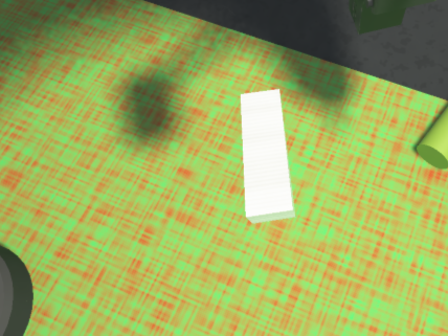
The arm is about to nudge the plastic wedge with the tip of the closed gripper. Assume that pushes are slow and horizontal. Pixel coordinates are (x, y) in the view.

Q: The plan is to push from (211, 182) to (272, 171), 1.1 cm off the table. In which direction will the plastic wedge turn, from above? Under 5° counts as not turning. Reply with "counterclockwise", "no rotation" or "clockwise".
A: counterclockwise
